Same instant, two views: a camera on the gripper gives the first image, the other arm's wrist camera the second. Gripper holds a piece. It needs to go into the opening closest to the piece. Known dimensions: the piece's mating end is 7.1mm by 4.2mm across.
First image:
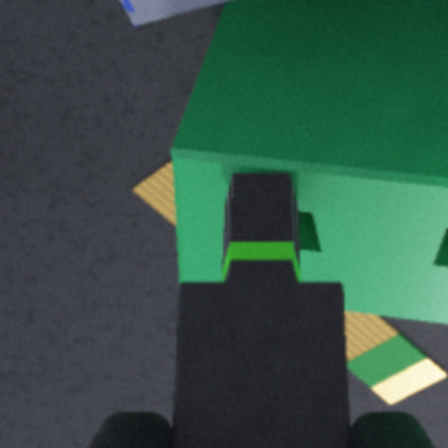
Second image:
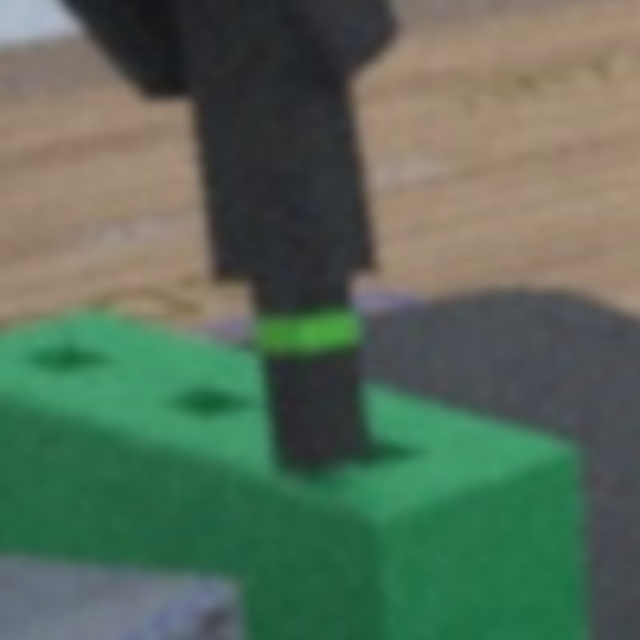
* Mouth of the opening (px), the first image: (281, 228)
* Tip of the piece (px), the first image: (261, 187)
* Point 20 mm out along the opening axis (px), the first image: (242, 390)
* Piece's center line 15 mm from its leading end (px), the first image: (261, 313)
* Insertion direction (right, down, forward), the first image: [0.17, -0.55, 0.82]
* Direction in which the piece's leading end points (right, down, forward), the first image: [0.00, -0.61, 0.79]
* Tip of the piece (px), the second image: (321, 465)
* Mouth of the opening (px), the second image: (367, 451)
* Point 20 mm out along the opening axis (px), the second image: (347, 185)
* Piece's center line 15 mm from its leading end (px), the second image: (292, 257)
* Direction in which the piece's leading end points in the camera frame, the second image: [0.10, 0.98, 0.15]
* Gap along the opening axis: 1 mm
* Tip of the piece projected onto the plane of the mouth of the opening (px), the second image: (321, 476)
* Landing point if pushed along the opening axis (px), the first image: (262, 182)
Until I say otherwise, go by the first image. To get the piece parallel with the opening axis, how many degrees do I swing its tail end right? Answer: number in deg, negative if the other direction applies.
-10
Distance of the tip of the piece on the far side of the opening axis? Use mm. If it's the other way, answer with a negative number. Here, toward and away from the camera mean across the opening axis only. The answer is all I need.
-5
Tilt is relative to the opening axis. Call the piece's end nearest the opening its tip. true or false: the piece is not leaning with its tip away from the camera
true
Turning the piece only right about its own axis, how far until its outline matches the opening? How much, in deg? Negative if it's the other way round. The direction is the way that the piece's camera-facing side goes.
-1
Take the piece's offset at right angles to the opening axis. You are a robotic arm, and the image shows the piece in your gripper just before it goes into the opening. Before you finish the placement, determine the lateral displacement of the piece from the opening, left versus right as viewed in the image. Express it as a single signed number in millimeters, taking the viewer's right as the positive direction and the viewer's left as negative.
-3 mm
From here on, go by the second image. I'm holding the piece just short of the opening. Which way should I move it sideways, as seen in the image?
Right.
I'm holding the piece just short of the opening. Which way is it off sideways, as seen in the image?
Left.
